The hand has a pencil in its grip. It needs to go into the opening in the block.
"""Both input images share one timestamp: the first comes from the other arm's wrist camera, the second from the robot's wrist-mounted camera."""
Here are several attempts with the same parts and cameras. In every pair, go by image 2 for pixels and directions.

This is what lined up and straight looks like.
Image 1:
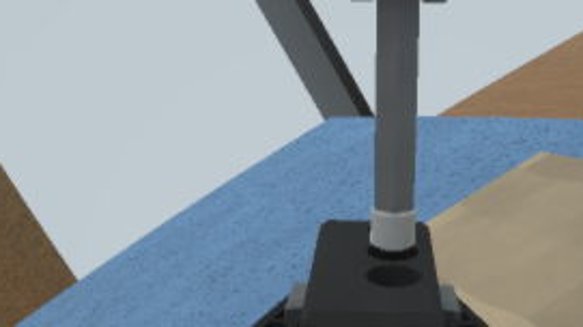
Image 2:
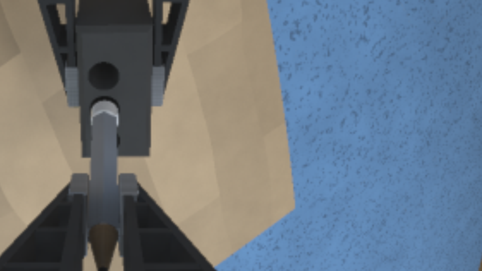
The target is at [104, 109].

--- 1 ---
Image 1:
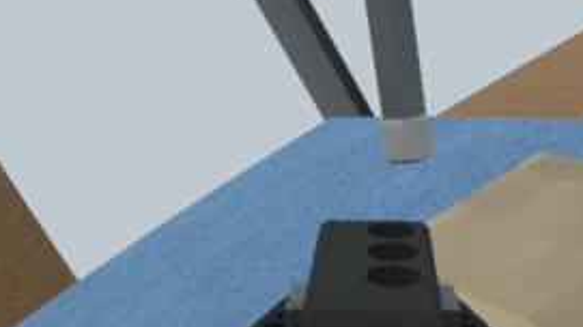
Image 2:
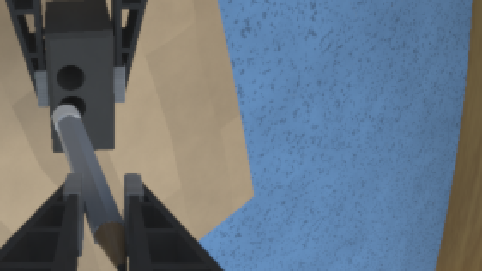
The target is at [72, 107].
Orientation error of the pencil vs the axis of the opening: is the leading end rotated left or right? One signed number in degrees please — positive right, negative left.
-9
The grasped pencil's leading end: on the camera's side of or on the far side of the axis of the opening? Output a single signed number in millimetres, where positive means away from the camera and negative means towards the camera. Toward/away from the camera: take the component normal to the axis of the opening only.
-10.4
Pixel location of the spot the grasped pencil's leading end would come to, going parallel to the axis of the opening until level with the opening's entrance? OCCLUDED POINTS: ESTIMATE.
[64, 87]
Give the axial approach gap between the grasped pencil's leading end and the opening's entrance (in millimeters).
26.1 mm

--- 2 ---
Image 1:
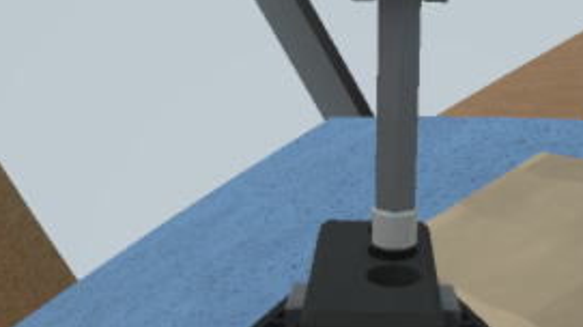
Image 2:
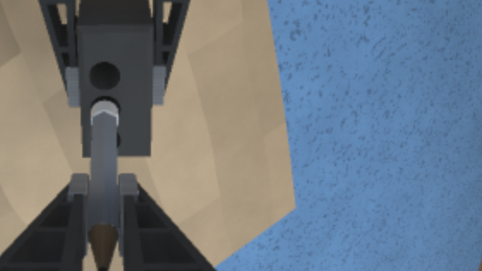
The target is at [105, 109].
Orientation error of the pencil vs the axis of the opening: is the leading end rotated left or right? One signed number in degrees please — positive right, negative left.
0
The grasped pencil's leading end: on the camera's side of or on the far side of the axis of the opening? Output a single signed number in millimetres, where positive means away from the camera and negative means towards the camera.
0.0
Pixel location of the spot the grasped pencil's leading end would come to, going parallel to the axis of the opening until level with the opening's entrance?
[104, 109]
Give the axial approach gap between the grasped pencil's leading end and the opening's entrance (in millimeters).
1.7 mm

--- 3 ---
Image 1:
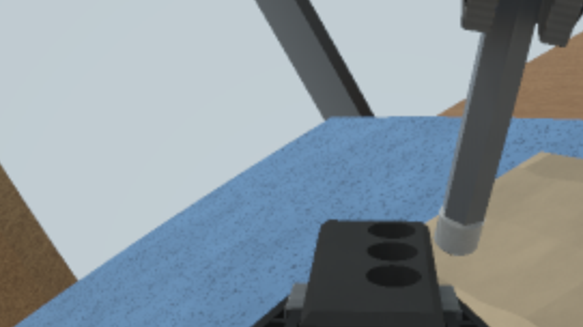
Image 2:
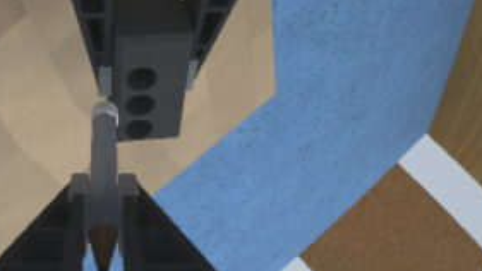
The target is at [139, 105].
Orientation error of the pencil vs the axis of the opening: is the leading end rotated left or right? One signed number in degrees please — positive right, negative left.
4
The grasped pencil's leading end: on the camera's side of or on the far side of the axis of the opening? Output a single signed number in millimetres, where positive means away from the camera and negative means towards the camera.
-3.2
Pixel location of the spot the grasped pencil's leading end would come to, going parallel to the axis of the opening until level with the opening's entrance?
[103, 106]
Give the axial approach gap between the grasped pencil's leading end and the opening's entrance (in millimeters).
2.6 mm
